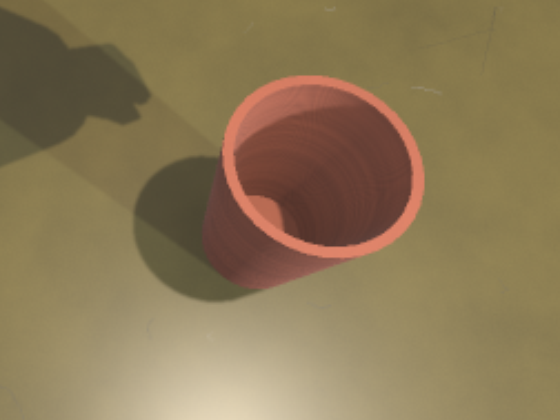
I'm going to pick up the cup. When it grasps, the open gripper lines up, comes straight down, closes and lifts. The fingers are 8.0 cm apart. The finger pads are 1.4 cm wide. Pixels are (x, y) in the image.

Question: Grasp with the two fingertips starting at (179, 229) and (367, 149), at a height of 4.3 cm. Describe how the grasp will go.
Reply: It's held firmly, and lifts cleanly.
